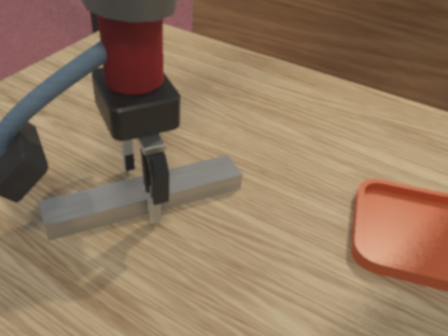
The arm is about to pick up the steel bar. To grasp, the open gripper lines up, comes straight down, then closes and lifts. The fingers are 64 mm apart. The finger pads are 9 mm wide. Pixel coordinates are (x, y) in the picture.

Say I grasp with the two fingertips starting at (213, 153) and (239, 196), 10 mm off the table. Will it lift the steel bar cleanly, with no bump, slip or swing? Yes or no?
No
